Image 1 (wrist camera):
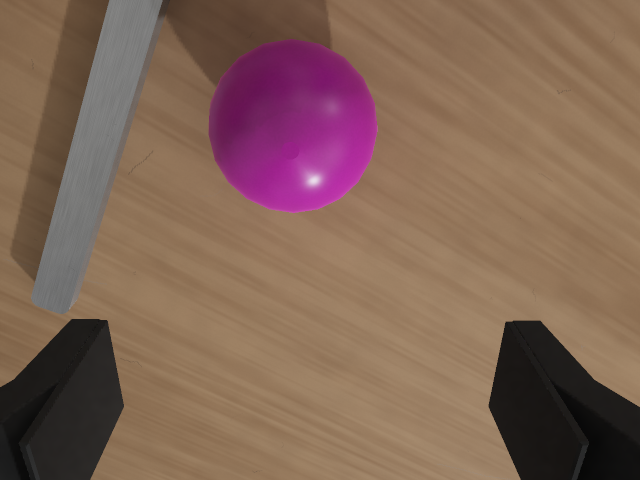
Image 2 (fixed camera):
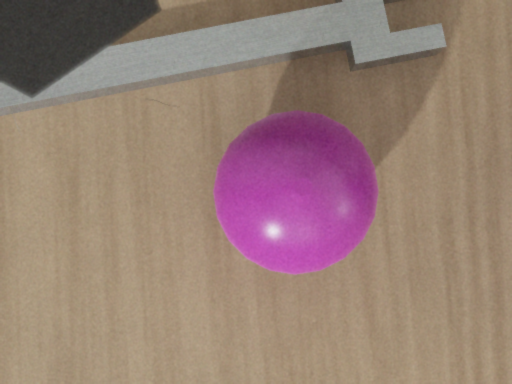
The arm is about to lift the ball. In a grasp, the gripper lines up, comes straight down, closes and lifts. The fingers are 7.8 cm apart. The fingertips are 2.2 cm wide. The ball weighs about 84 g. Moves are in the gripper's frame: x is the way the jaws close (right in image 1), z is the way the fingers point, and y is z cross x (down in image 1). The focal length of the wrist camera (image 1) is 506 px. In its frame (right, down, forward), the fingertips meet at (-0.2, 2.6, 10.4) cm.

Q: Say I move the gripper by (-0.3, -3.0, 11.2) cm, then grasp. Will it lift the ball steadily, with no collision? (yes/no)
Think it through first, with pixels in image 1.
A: Open fingertips: (198, 111) and (403, 113)
Their height above the table: 3.3 cm
Way in: clear.
The fingers overlap it by 3.2 cm from their tips.
Width at the pads: 6.4 cm
Once gripped, the pads press on it head-on.
Weight: about 84 g
Center of mass: (293, 128), 0.7 cm horizontally from the middle of where it's gripped
The pads can hold that.
Answer: yes
